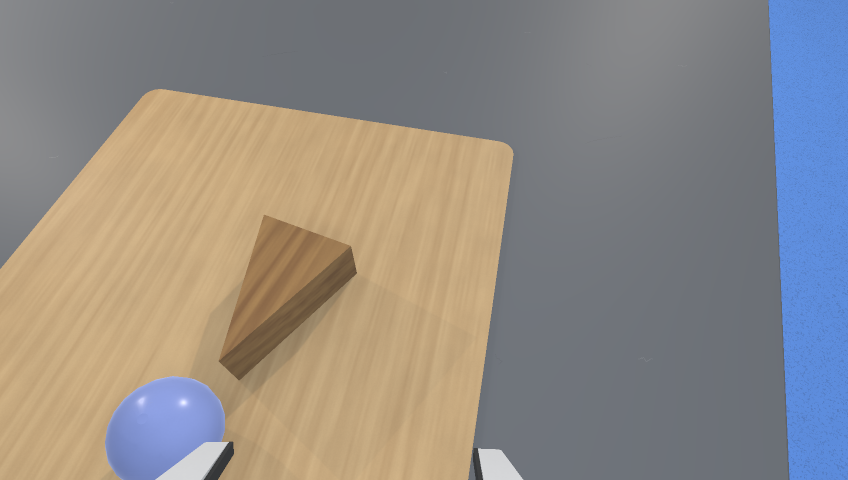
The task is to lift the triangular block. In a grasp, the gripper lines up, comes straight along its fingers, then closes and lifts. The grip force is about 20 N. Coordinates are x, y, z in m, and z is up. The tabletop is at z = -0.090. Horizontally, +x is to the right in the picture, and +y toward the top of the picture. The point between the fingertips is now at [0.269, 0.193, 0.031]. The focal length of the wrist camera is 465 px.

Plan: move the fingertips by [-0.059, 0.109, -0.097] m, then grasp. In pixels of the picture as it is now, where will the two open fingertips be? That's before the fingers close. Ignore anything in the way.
[229, 280] and [348, 283]

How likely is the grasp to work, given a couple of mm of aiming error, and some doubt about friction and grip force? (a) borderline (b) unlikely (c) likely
c

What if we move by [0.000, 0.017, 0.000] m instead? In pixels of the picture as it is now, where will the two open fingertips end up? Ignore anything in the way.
[245, 391] and [470, 396]

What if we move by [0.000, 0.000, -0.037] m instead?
[266, 465] and [461, 470]

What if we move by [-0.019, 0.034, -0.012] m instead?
[214, 352] and [412, 357]

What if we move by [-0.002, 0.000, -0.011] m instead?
[239, 453] and [464, 459]

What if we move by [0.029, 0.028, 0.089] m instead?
[270, 182] and [682, 192]

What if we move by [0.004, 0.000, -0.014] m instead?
[259, 455] and [480, 461]

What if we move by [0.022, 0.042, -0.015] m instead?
[330, 334] and [521, 338]

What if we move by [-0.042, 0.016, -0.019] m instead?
[141, 408] and [345, 413]
